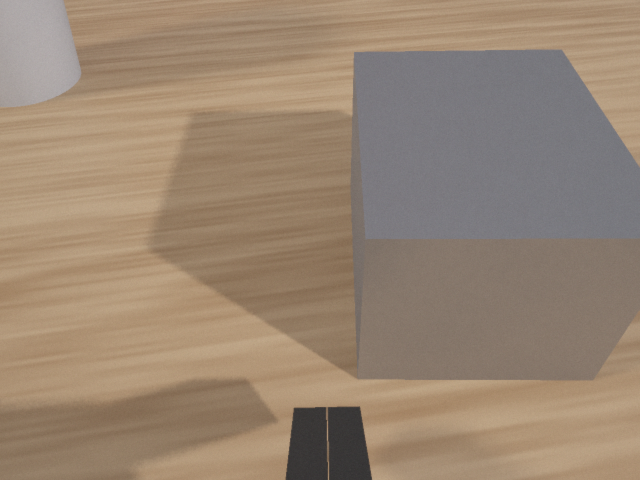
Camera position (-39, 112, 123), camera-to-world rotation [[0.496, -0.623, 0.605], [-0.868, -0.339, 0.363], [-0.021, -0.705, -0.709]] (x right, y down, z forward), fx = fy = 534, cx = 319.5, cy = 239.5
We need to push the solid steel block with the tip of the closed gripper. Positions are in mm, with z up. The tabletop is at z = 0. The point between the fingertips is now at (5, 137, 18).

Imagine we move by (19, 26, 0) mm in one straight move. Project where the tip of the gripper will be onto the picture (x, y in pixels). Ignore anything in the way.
(271, 312)

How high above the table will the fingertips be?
18 mm

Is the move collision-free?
Yes
